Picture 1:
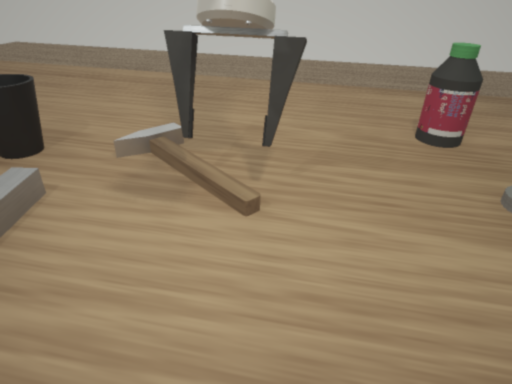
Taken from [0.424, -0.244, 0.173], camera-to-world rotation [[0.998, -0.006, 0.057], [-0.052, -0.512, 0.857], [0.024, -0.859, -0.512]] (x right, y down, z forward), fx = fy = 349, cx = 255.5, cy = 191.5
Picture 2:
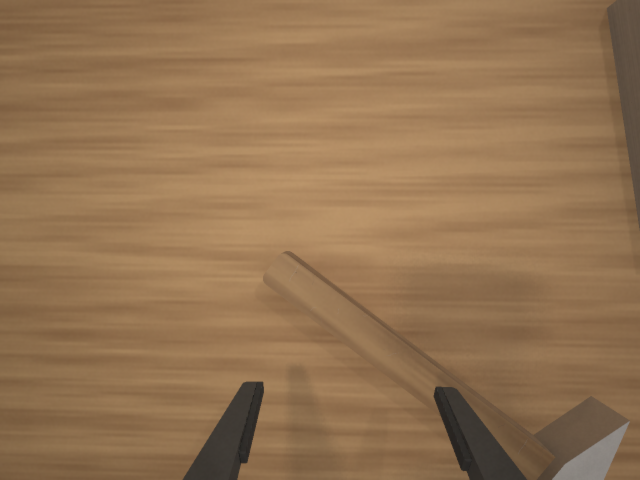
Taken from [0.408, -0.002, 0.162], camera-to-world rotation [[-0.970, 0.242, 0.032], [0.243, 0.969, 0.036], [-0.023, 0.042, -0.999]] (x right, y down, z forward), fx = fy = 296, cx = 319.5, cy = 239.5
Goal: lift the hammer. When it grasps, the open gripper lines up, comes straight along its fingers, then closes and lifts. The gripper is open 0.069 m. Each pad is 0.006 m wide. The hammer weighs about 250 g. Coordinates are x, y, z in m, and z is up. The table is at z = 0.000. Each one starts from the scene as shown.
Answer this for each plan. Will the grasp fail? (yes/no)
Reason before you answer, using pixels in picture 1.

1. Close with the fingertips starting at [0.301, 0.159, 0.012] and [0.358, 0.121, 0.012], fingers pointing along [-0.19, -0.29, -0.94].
Open fingertips: [132, 136] and [176, 148]
Their height above the table: 0.012 m
Way in: a finger hits the hammer at [178, 145].
Answer: yes

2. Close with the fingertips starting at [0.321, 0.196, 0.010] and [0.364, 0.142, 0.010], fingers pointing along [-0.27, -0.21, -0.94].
Open fingertips: [156, 126] and [184, 143]
Their height above the table: 0.010 m
Way in: clear.
The fingers overlap it by 0.012 m from their tips.
Width at the pads: 0.020 m
Once gripped, the pads press on it head-on.
Weight: about 250 g
Center of mass: [159, 142]
The pads can hold that.
Answer: no

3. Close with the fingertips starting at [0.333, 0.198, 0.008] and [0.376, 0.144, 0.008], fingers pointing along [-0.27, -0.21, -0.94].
Open fingertips: [165, 128] and [194, 144]
Their height above the table: 0.008 m
Way in: clear.
The fingers overlap it by 0.012 m from their tips.
Width at the pads: 0.020 m
Once gripped, the pads press on it head-on.
Weight: about 250 g
Center of mass: [159, 142]
The pads can hold that.
Answer: no
